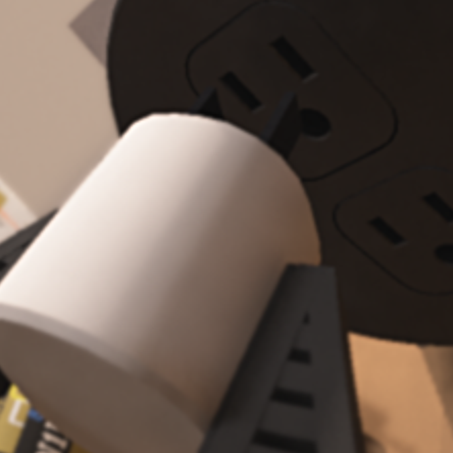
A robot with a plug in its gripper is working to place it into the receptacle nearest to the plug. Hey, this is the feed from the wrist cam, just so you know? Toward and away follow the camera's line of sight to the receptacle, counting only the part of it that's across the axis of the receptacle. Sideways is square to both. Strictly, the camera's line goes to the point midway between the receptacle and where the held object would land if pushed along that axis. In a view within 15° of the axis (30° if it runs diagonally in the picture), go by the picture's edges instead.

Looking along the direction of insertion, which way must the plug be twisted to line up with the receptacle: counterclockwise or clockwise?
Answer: counterclockwise

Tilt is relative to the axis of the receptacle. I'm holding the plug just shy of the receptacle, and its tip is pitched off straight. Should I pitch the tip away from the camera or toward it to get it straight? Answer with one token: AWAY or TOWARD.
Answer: TOWARD

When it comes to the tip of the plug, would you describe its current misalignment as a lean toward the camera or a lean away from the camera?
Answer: Away

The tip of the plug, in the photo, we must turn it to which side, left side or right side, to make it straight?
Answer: left

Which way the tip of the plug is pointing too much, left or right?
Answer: It points too much to the right.

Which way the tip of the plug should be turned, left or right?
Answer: It should be turned to the left.

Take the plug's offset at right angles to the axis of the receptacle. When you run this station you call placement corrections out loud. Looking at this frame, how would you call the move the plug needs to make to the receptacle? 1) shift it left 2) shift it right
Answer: 2

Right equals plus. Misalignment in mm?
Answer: -0.9 mm
